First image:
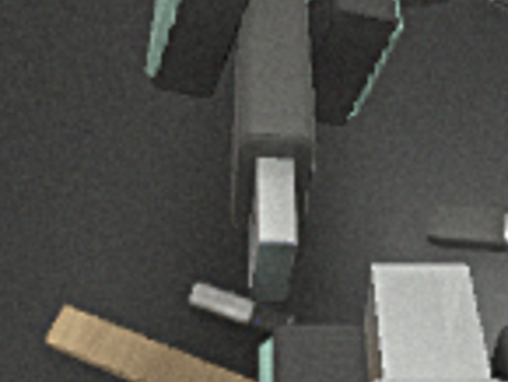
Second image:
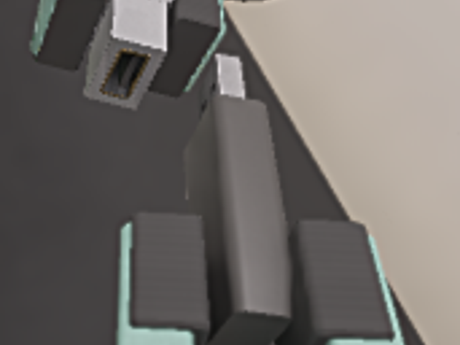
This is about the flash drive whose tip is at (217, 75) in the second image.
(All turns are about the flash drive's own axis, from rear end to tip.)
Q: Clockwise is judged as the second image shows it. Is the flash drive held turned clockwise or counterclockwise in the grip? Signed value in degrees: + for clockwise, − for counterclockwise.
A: 13
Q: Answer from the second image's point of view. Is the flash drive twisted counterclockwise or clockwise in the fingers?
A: clockwise
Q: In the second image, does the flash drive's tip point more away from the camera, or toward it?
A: away
